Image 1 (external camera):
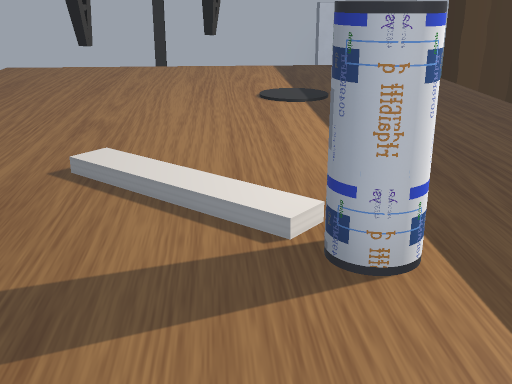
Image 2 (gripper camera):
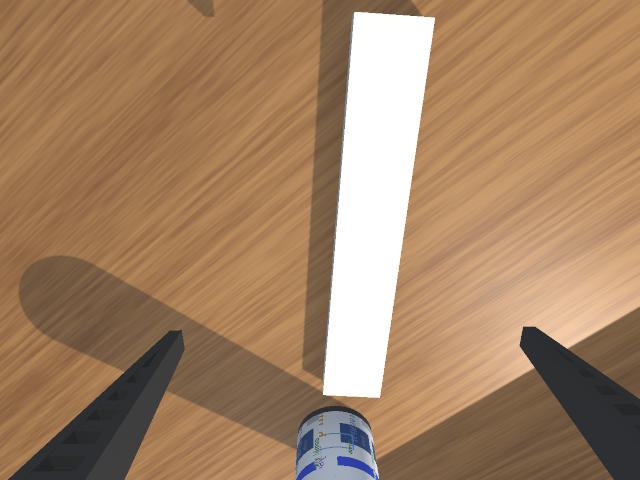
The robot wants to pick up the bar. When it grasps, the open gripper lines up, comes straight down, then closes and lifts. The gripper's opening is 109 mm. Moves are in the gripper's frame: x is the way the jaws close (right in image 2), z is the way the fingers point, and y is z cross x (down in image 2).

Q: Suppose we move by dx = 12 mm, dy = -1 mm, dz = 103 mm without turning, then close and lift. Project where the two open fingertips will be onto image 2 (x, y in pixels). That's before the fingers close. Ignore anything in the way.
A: (262, 230) and (456, 228)

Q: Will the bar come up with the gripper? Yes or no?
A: Yes
